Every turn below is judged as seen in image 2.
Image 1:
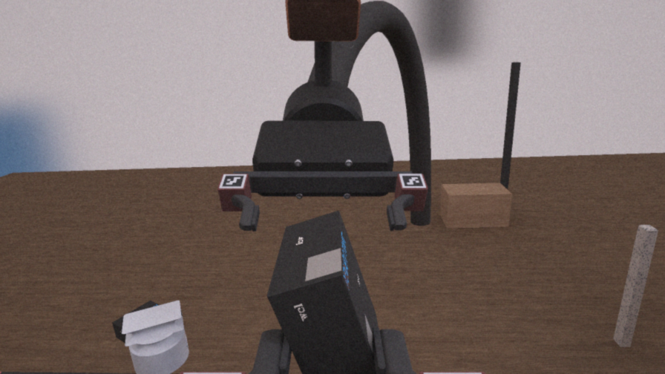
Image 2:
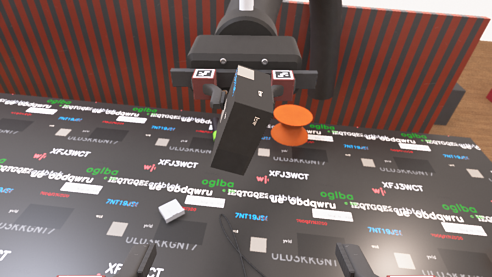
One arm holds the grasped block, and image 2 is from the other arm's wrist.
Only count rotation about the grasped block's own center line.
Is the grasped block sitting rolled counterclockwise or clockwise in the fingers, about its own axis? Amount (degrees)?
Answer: 19 deg clockwise

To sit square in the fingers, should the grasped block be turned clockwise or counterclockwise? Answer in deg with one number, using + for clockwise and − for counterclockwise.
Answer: -19

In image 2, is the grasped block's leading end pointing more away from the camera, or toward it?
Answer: toward
